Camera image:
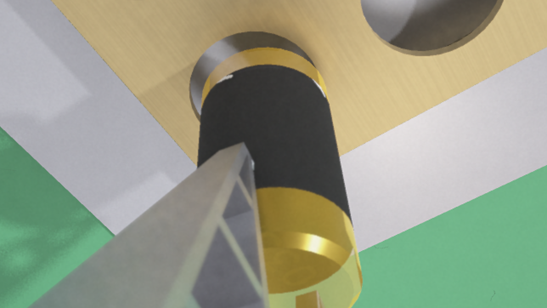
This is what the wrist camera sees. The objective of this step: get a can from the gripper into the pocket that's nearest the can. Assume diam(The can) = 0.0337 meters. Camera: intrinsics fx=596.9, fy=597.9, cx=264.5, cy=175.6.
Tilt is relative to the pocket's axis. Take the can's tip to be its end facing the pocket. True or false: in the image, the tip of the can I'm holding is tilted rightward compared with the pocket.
False

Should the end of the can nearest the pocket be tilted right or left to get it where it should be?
right

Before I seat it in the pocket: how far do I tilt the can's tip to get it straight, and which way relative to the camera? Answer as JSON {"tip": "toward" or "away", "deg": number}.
{"tip": "away", "deg": 8}

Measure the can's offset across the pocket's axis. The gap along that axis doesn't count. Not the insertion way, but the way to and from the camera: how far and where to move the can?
1.0 mm farther from the camera

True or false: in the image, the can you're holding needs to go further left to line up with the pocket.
True
